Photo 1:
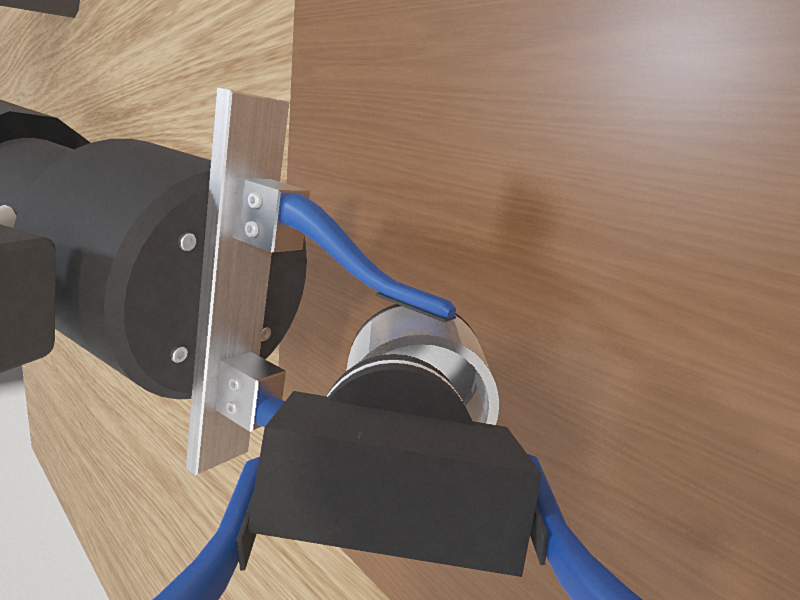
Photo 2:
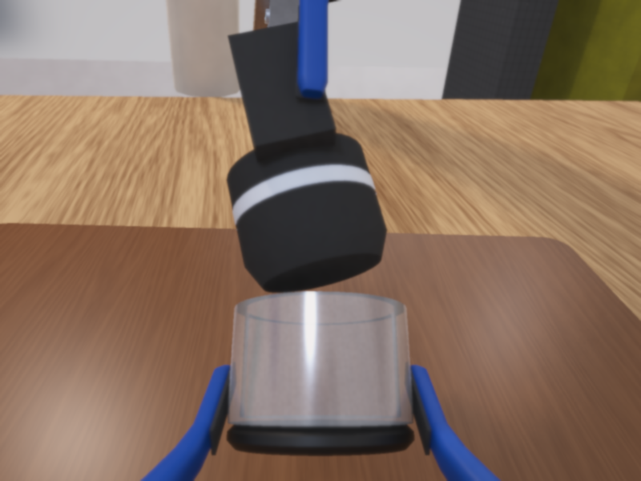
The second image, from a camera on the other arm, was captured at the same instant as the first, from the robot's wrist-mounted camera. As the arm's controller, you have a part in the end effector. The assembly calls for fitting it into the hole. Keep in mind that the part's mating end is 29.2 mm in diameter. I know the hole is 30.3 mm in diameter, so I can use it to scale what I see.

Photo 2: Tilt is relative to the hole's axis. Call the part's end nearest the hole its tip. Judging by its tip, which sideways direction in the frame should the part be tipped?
Left
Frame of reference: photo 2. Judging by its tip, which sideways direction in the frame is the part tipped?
Right
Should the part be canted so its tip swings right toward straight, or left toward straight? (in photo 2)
Left
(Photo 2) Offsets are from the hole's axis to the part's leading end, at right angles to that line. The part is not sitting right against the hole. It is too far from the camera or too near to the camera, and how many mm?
Too near to the camera, by 6 mm.
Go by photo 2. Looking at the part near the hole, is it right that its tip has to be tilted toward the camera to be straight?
Yes
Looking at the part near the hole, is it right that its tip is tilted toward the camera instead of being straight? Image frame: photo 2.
No
